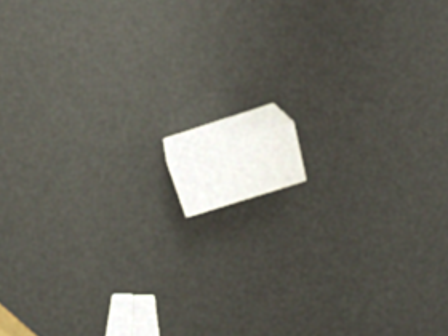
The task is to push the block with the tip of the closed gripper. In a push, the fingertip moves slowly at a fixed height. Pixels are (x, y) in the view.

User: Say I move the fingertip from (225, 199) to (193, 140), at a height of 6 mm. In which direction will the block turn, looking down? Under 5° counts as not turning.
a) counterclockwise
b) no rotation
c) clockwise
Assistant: c
